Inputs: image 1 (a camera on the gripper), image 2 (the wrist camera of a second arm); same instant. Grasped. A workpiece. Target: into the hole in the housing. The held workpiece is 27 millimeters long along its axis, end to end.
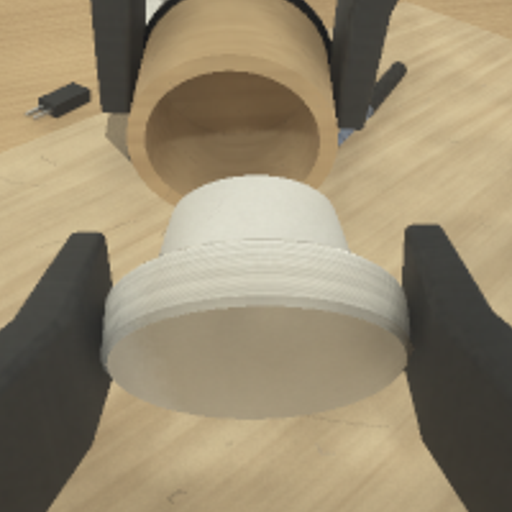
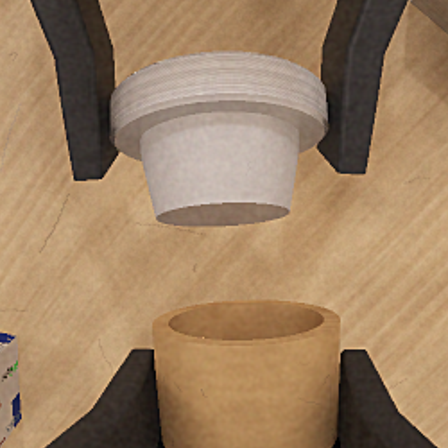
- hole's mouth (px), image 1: (232, 144)
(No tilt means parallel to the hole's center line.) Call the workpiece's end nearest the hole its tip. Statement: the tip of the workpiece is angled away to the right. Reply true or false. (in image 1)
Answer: false
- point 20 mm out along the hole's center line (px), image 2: (243, 227)
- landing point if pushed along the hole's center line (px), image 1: (254, 143)
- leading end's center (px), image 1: (253, 225)
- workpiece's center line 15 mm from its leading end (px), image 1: (255, 304)
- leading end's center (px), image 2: (222, 216)
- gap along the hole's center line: 23 mm
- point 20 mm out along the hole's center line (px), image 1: (228, 216)
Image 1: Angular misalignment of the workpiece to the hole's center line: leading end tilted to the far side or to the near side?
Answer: near side
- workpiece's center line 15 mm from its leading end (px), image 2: (219, 148)
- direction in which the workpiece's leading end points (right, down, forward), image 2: [0.06, 1.00, 0.00]
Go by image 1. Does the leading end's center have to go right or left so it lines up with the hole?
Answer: left
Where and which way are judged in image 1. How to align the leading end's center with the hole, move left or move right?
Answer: left
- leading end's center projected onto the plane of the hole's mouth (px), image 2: (226, 319)
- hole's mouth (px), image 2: (246, 318)
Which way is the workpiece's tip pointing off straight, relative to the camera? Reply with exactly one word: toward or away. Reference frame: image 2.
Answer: toward
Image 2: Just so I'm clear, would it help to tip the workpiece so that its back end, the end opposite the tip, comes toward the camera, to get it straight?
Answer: Yes
